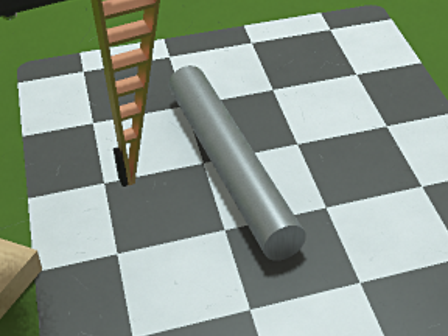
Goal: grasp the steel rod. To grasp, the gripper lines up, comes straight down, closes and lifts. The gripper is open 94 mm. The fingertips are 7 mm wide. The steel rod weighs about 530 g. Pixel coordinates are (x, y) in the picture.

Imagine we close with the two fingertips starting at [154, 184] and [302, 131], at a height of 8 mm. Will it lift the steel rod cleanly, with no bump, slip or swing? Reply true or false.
true
